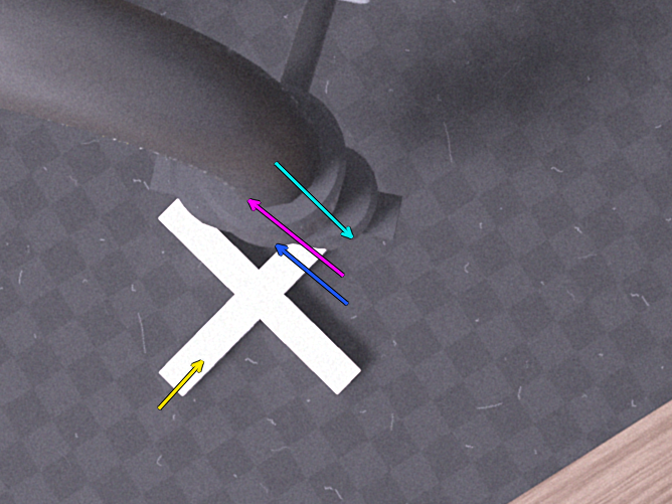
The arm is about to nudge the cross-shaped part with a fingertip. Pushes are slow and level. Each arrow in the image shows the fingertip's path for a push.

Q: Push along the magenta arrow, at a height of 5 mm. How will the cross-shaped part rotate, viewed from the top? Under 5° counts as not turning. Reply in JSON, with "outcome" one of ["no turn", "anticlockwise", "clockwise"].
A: {"outcome": "anticlockwise"}
